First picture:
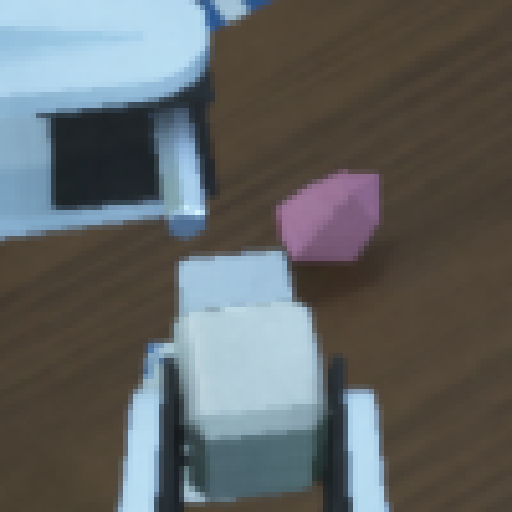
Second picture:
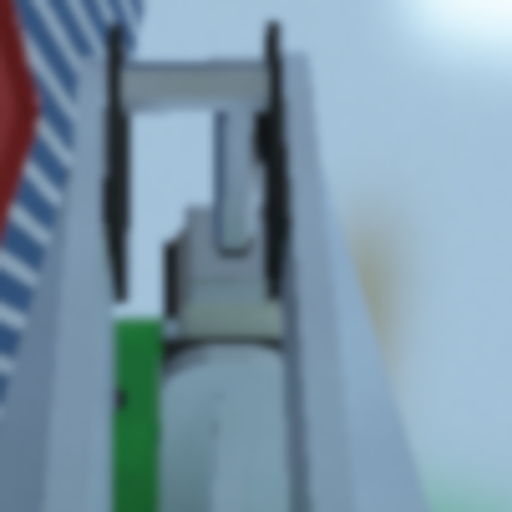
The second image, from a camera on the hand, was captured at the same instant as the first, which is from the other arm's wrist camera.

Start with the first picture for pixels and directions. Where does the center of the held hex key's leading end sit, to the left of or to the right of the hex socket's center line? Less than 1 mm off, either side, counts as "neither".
left

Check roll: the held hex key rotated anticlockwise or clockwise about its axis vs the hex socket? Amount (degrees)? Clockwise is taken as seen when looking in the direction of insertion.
Hard to tell from this view: somewhere between 13° clockwise and 17° anticlockwise. I'd look again from closer, or from another side.
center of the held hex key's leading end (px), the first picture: (185, 224)
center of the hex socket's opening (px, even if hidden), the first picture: (232, 290)
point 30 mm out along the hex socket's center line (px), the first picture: (203, 111)
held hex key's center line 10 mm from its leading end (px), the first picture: (177, 165)
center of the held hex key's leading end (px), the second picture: (232, 233)
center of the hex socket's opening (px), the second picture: (232, 241)
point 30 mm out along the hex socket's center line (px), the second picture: (238, 126)
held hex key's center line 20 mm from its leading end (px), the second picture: (236, 153)
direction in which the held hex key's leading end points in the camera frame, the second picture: [0.01, 0.51, 0.86]
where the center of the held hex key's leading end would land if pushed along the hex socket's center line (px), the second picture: (231, 269)
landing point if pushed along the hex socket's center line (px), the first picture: (195, 295)
